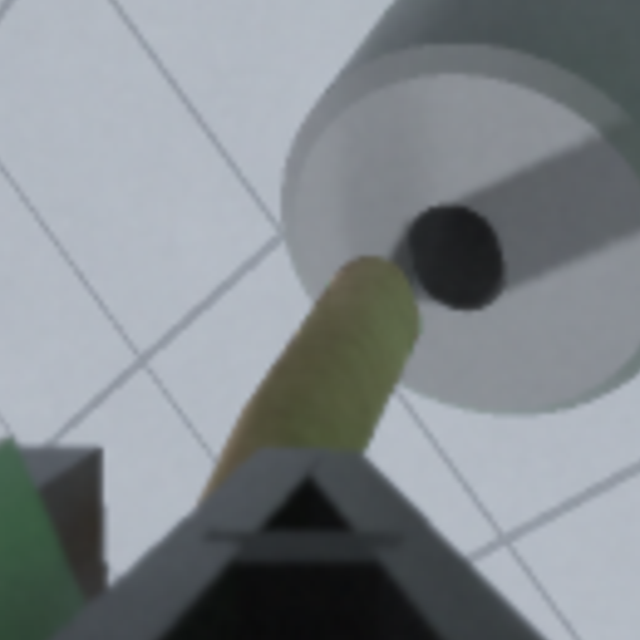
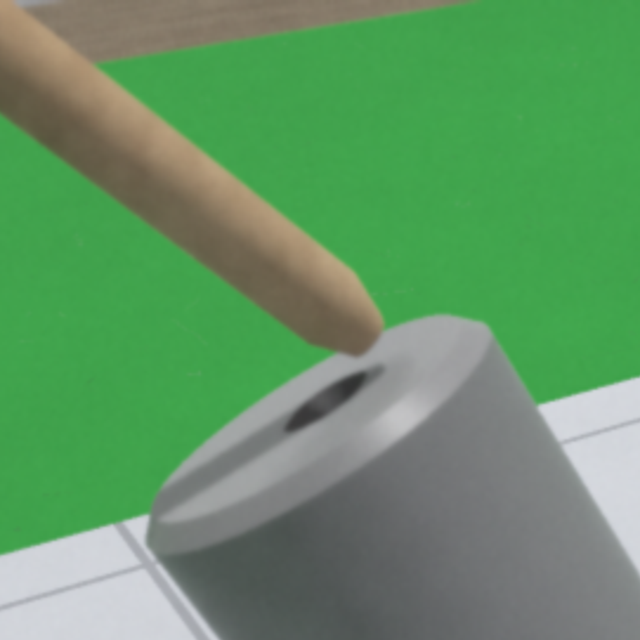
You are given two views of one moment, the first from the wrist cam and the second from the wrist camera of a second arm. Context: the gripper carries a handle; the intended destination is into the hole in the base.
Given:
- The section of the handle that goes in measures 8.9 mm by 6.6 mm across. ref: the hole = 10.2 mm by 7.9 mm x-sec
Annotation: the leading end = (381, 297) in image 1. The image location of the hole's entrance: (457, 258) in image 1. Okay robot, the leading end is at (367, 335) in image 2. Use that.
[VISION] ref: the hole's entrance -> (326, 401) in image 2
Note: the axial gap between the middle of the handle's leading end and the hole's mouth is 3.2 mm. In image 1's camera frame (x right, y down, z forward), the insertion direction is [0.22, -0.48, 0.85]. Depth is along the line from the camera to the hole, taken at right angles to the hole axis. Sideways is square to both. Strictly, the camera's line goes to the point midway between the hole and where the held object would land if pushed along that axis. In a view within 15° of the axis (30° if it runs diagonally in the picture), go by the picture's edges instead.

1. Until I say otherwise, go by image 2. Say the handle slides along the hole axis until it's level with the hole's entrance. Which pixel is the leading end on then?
(387, 365)

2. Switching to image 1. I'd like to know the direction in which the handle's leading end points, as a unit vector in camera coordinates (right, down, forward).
[0.03, -0.20, 0.98]

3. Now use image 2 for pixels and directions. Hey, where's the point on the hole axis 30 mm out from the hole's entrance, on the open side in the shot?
(116, 94)

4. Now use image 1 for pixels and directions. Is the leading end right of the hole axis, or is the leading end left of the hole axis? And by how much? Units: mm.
4 mm left

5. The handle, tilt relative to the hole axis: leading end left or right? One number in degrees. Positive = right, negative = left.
-1

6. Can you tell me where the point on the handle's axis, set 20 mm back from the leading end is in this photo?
(347, 358)

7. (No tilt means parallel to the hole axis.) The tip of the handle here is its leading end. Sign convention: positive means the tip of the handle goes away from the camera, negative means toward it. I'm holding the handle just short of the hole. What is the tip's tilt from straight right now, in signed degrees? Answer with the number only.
21

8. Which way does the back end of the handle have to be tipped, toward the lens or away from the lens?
Away from the lens

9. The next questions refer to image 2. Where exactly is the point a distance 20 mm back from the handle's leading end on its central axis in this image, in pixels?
(176, 188)

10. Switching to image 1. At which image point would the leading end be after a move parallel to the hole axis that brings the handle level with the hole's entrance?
(393, 278)

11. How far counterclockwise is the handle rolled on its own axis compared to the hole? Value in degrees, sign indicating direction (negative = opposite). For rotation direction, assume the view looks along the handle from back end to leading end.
13

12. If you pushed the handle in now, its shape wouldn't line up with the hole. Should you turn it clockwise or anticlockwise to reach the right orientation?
Turn it clockwise.

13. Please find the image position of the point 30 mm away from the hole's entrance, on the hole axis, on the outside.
(343, 464)

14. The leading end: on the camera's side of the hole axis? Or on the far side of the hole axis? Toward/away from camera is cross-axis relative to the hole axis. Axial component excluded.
far side

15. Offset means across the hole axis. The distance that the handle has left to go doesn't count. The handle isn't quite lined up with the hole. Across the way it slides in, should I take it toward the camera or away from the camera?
toward
